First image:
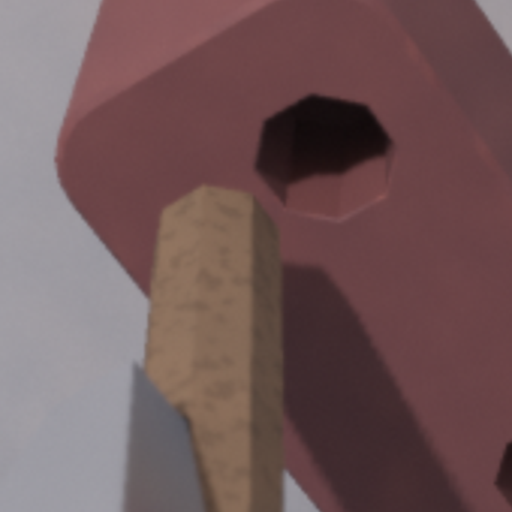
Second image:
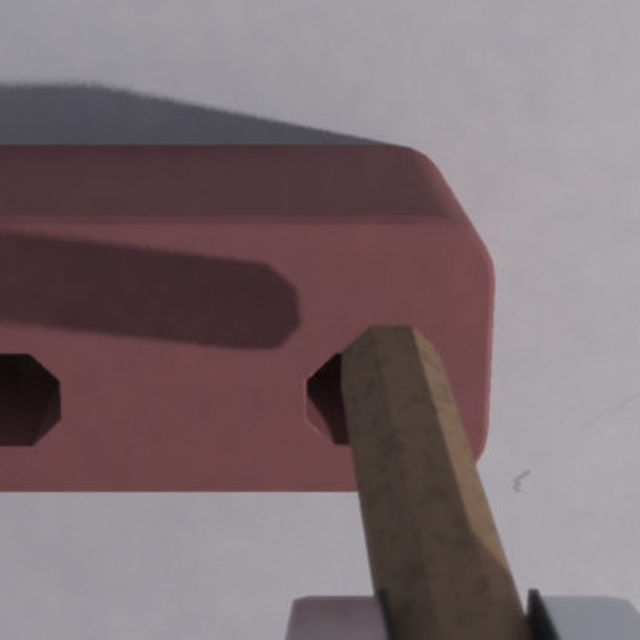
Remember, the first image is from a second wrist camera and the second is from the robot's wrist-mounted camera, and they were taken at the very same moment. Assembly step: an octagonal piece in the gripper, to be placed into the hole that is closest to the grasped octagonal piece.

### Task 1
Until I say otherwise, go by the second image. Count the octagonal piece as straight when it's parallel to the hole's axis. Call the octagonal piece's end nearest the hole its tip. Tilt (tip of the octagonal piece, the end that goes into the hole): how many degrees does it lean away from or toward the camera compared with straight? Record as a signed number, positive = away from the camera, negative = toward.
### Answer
-4°
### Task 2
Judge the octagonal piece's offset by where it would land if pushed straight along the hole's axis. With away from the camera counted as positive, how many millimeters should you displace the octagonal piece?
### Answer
8 mm
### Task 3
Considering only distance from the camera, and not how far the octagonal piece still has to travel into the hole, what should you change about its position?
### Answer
Move it farther from the camera
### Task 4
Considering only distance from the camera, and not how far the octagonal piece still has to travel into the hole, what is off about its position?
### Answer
It is too close to the camera
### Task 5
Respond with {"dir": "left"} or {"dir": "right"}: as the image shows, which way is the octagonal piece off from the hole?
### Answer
{"dir": "right"}
